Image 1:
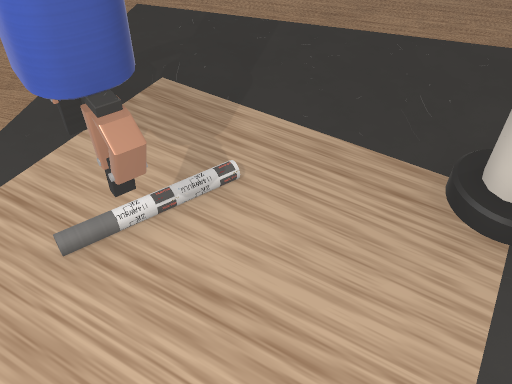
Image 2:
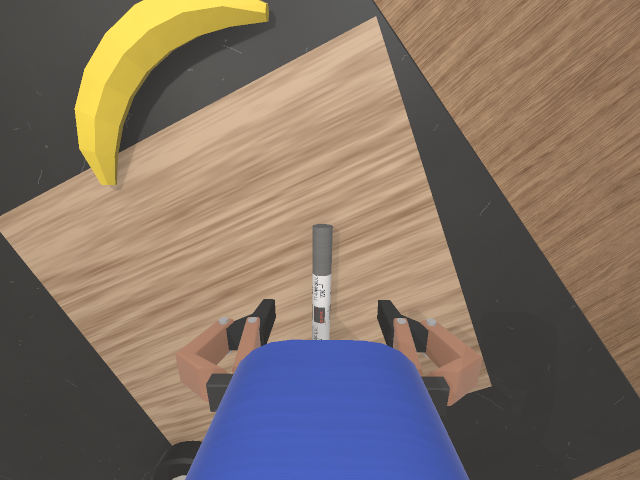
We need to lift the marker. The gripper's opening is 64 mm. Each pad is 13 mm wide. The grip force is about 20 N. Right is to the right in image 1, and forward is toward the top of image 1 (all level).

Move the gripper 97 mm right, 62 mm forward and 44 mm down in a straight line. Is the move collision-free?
Yes
